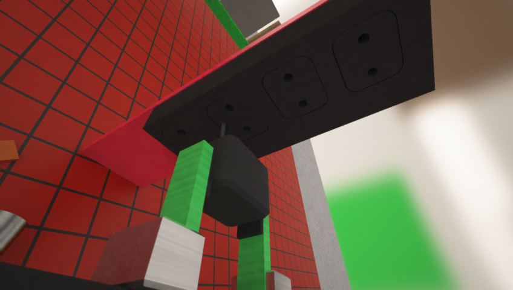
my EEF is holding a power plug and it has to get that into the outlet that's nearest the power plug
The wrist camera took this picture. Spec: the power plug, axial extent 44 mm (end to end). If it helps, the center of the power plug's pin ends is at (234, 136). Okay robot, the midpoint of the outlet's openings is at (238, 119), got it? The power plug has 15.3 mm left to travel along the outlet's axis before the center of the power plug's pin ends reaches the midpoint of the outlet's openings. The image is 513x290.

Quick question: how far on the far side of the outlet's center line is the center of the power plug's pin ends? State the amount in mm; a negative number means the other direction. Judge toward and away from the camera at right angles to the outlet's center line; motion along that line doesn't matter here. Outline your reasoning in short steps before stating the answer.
Tip at (234, 136), outlet at (238, 119)
Gap along the axis ≈ 15.3 mm
Pushed straight in, it lands at (236, 118)
Its miss has a component of 0.2 px nearer to the camera
Scale that way ≈ 1.28 px/mm
Offset = 0.2 / 1.28 = 0.2 mm
Final answer: -0.2
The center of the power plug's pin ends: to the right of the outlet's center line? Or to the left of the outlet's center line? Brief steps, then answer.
Tip at (234, 136), outlet at (238, 119)
Gap along the axis ≈ 15.3 mm
Pushed straight in, it lands at (236, 118)
Its miss has a component of 1.6 px to the left
Scale that way ≈ 1.65 px/mm
Offset = 1.6 / 1.65 = 1.0 mm
Final answer: left
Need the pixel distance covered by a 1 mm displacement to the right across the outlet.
1.7
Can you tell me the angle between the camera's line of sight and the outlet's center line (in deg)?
39
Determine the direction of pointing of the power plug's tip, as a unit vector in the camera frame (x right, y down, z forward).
[0.00, -0.73, 0.68]
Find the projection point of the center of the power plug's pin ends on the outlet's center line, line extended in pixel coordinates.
(236, 136)
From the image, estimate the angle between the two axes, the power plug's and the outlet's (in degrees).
2
